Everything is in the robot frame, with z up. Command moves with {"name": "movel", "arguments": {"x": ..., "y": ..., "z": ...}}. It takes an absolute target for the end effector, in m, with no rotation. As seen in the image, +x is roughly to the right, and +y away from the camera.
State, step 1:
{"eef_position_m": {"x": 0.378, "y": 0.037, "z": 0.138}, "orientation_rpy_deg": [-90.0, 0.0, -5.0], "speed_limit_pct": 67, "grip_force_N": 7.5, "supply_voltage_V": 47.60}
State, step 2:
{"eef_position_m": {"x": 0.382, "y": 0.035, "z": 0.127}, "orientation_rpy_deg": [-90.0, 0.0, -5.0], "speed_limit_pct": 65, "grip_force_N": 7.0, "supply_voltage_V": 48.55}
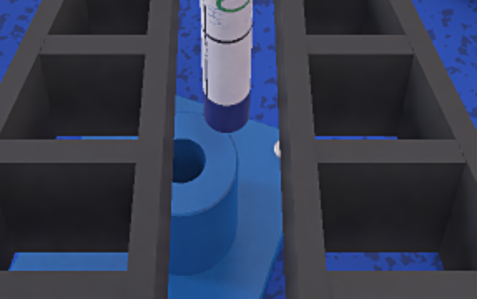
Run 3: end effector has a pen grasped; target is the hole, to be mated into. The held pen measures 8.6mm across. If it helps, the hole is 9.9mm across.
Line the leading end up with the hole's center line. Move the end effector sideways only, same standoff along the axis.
{"name": "movel", "arguments": {"x": 0.373, "y": 0.038, "z": 0.127}}
